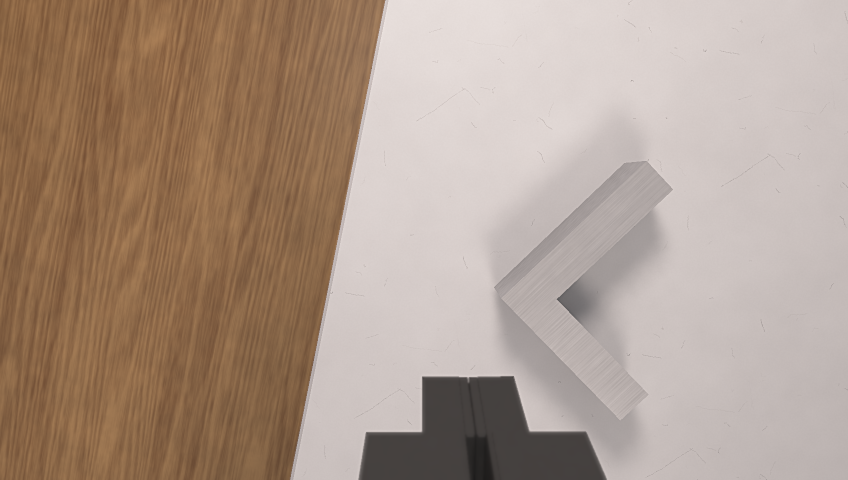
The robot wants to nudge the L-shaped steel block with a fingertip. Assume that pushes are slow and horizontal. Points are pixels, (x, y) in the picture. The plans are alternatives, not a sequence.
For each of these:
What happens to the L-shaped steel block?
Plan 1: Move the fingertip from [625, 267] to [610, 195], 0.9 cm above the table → It slides, and turns counterclockwise by about 20° (seen from above).
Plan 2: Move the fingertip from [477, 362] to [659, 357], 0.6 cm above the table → It slides, and turns counterclockwise by about 35° (seen from above).
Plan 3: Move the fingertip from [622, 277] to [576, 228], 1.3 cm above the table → It slides, and turns counterclockwise by about 20° (seen from above).
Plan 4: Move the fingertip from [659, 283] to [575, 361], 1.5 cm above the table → It slides, and turns clockwise by about 30° (seen from above).
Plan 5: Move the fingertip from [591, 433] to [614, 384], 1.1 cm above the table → It slides, and turns counterclockwise by about 10° (seen from above).
